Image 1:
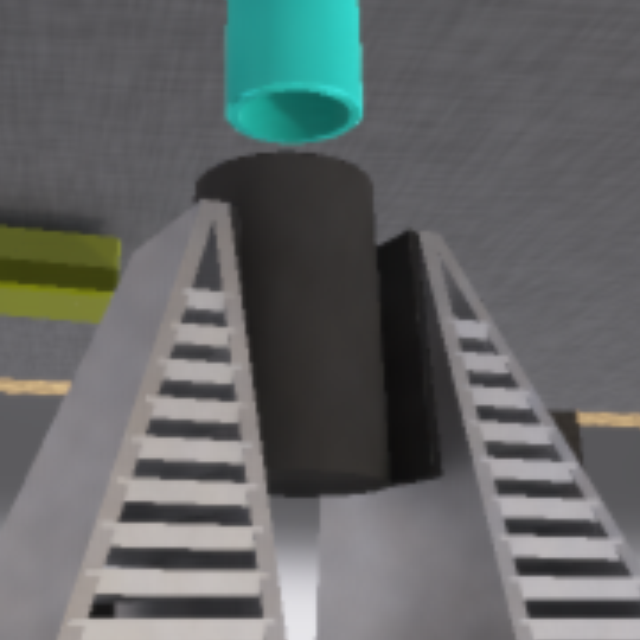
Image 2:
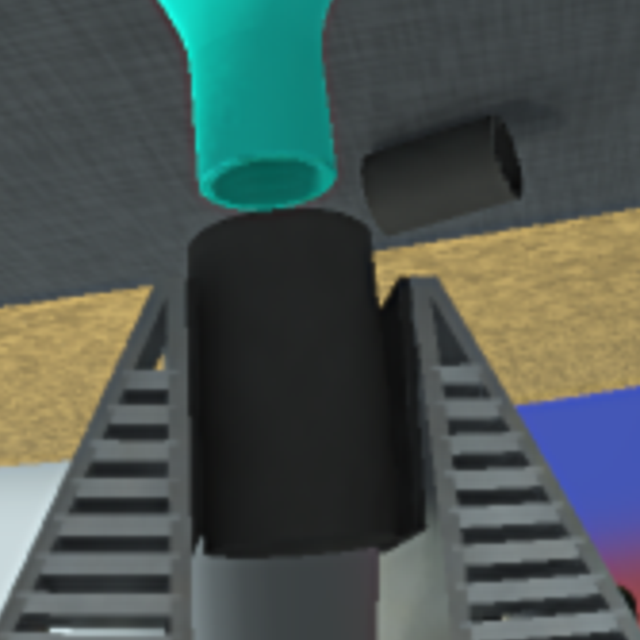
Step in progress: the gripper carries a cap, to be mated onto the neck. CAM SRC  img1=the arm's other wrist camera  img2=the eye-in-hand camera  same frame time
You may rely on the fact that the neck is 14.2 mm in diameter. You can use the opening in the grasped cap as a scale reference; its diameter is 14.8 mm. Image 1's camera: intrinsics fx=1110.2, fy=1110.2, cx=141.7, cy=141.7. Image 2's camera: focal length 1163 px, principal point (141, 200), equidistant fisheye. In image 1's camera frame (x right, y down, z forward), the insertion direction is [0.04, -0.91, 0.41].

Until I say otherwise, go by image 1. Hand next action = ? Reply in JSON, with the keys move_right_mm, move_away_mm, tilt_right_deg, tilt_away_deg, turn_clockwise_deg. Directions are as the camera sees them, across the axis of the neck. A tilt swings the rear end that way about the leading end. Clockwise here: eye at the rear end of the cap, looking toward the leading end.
{"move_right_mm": 1.3, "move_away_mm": -1.7, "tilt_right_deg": -1, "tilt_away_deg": 0, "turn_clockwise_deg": 0}
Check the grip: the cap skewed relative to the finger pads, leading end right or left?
Right
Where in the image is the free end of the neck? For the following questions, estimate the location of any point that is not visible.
(293, 116)
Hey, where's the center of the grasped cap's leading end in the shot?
(282, 186)
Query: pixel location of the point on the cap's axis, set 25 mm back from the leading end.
(288, 433)
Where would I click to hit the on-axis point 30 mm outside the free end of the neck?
(299, 406)
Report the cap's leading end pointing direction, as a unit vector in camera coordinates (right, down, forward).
[0.03, -0.91, 0.42]
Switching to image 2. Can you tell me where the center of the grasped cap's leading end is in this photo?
(279, 242)
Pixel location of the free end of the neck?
(268, 184)
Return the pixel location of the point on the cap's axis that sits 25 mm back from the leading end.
(299, 497)
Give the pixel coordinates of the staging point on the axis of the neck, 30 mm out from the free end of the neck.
(293, 478)
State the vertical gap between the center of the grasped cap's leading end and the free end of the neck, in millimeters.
7.2 mm
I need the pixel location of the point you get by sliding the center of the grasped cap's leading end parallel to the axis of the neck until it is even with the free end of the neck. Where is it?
(272, 175)
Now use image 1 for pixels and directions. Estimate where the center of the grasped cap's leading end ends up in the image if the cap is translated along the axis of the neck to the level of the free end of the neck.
(281, 123)
